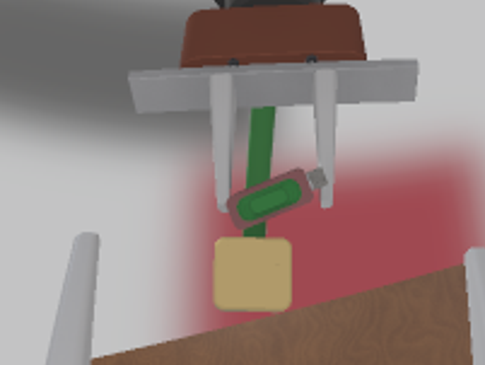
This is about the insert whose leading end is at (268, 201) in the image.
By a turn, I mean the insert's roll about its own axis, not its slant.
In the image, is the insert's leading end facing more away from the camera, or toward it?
Toward
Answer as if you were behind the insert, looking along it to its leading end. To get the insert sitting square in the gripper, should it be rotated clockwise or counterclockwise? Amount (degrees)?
19.9° counterclockwise
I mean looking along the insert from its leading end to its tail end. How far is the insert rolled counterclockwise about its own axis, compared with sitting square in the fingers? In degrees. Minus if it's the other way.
+19.9
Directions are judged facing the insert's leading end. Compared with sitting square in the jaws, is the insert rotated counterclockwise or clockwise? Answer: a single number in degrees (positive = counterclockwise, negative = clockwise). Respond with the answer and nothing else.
+19.9
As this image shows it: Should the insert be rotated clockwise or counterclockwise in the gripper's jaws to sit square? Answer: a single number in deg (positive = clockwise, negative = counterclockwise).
+19.9
